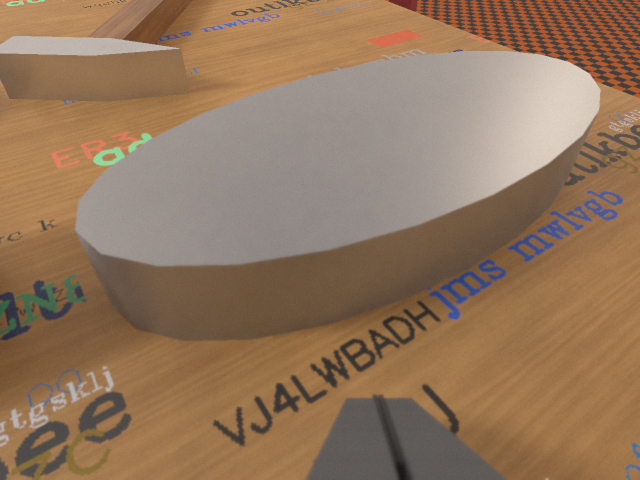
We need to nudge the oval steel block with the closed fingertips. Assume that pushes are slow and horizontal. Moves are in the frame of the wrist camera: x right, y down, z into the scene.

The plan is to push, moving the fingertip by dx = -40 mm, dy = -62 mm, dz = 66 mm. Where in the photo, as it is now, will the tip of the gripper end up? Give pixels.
(237, 172)

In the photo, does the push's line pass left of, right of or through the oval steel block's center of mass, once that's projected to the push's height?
Left of it

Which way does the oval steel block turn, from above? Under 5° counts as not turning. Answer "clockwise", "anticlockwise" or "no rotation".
clockwise

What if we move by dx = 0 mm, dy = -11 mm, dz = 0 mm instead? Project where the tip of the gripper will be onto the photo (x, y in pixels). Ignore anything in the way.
(377, 378)

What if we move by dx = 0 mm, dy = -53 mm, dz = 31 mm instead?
(362, 185)
